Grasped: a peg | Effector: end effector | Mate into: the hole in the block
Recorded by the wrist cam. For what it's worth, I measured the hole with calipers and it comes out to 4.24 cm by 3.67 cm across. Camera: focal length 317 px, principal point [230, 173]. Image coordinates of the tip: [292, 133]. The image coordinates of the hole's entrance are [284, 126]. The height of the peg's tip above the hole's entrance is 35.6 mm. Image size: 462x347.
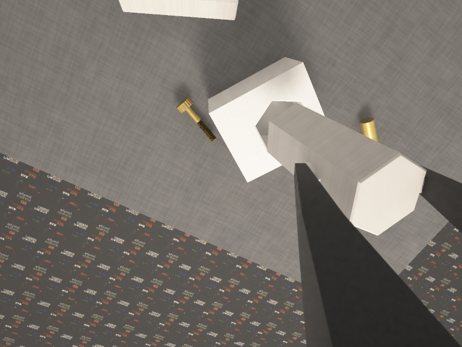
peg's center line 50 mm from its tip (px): [341, 165]
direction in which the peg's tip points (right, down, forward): [-0.32, -0.43, 0.84]
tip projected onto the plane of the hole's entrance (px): [280, 119]
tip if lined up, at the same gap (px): [296, 141]
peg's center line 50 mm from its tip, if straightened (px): [318, 162]

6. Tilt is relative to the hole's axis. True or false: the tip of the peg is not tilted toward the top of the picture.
False

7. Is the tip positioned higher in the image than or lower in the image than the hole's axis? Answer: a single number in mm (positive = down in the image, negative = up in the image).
-5

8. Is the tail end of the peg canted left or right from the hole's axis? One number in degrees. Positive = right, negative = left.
15

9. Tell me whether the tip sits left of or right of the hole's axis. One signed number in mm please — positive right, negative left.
-3

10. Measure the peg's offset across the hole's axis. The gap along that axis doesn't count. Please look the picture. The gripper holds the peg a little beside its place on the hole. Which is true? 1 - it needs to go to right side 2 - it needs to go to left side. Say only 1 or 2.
1
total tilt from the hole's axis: 15°
